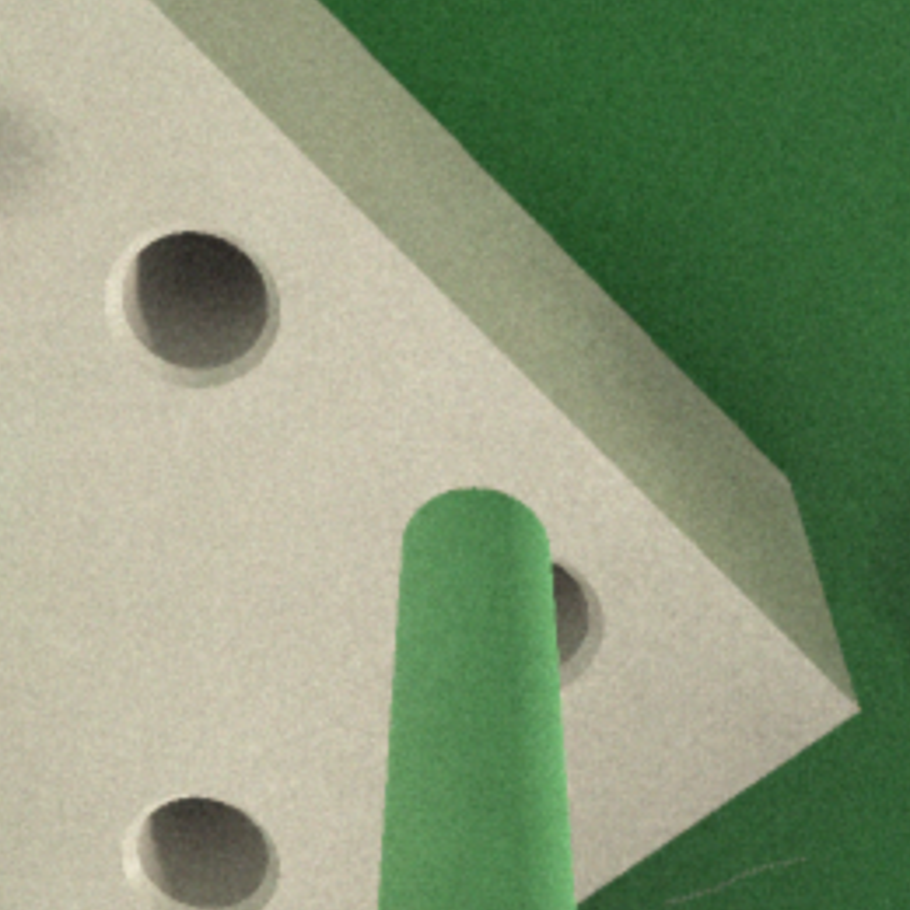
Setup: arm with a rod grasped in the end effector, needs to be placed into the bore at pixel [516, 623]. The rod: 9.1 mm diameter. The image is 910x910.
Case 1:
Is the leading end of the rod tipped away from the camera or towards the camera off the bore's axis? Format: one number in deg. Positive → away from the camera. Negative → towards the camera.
-3
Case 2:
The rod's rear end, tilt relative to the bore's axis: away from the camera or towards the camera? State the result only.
Away
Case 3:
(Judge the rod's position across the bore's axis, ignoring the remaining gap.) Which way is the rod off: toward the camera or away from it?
Toward the camera, 19.6 mm.
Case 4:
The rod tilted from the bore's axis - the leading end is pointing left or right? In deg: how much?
Left, 1 degree
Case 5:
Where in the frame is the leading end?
(475,551)
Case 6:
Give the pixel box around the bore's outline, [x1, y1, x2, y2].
[443, 558, 589, 685]
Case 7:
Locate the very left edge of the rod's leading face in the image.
(401,548)
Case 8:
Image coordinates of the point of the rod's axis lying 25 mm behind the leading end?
(476,850)
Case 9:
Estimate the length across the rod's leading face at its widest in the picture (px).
149 px
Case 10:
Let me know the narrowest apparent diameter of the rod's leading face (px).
125 px
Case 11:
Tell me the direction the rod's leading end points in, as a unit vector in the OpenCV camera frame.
[0.11, -0.35, 0.93]
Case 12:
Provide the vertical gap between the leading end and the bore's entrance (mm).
22.8 mm
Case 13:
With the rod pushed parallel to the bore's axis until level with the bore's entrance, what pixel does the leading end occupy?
(481,389)
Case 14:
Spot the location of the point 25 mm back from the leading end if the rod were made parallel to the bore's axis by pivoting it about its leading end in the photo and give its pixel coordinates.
(465,824)
